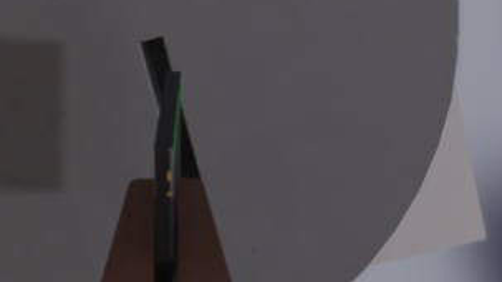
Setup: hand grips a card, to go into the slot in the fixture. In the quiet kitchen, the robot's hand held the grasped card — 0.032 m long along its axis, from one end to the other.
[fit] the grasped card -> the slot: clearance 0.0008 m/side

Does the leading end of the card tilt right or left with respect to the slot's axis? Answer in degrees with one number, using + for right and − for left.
+2
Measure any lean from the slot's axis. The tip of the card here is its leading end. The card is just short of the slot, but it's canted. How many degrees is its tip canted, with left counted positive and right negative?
-2°
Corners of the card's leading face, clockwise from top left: [166, 71], [180, 71], [180, 230], [166, 230]
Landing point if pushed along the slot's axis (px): [172, 122]
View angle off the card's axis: 20 degrees
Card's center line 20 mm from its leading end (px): [167, 207]
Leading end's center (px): [173, 151]
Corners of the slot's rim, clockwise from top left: [139, 42], [162, 36], [202, 187], [180, 193]
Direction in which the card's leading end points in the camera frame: [0.04, -0.19, 0.98]
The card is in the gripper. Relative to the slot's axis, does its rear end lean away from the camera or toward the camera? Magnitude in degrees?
Toward, 1 degree
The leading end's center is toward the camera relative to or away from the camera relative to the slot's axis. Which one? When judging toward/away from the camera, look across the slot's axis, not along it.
Away
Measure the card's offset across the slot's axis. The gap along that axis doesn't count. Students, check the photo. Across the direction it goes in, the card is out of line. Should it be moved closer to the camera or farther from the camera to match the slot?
Closer
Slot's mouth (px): [171, 116]
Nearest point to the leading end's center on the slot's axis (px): [172, 145]
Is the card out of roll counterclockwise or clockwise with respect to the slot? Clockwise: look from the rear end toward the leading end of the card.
Clockwise
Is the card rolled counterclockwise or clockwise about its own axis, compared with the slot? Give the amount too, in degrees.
Clockwise, 15 degrees
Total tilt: 3 degrees
